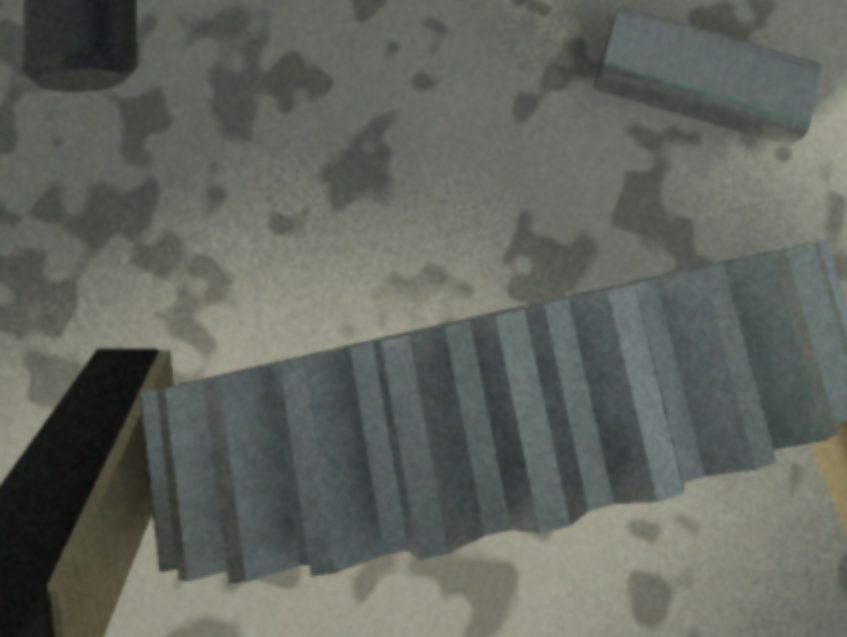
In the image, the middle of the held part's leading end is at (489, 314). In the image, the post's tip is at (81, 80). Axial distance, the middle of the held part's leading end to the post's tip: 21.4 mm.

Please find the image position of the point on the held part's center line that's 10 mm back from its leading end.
(516, 447)
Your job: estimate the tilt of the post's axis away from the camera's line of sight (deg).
74°
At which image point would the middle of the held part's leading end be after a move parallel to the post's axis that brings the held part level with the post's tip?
(457, 58)
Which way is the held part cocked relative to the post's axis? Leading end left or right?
Left
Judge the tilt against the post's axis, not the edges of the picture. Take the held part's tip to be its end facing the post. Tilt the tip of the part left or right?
Right
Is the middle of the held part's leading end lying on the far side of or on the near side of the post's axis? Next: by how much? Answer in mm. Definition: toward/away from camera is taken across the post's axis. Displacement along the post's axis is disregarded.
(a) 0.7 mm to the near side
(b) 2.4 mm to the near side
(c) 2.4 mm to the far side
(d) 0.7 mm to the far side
c
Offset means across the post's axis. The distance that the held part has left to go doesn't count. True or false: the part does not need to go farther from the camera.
True
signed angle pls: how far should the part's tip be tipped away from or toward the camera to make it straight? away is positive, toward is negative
+2°
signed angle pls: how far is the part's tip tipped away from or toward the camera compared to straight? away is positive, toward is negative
-2°
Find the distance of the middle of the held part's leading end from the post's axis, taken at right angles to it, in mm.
30.8 mm
